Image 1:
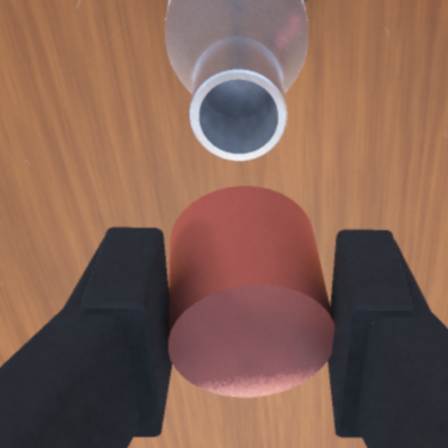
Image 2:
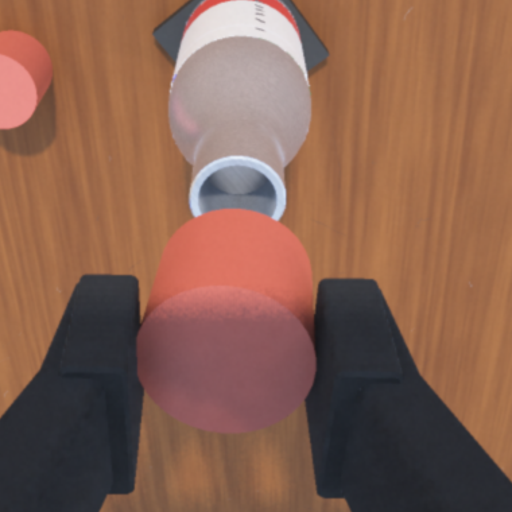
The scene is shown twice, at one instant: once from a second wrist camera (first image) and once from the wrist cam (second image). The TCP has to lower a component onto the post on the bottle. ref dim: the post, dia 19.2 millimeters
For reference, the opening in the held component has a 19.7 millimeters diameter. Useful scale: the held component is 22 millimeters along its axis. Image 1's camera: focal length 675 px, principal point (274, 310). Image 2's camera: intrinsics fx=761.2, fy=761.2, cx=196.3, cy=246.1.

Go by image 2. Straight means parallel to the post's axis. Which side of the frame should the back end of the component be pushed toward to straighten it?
Right
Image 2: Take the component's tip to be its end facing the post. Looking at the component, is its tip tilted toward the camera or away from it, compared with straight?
away
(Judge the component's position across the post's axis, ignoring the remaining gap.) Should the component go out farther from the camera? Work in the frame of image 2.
Yes
